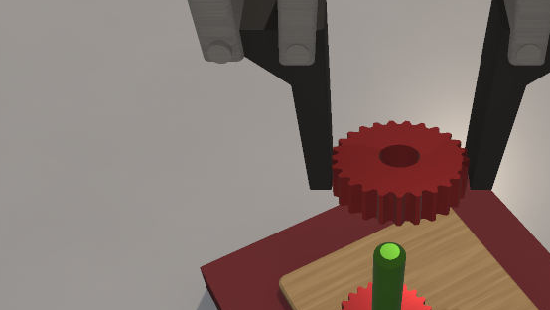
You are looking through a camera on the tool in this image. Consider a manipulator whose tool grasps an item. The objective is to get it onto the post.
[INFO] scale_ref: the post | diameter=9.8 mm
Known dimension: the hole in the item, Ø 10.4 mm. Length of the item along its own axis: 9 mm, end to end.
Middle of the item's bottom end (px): [398, 183]
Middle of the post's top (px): [390, 251]
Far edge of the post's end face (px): [390, 243]
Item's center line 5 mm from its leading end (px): [399, 167]
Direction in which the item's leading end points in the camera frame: [0.01, 0.78, 0.63]
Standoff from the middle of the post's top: 31 mm
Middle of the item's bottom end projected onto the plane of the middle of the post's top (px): [393, 252]

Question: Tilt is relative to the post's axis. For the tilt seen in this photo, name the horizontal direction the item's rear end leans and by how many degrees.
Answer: Left, 2°

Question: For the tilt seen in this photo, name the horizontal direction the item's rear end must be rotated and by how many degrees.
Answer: Right, 2°

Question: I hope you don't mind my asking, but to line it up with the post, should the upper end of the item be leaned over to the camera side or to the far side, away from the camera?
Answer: Camera side
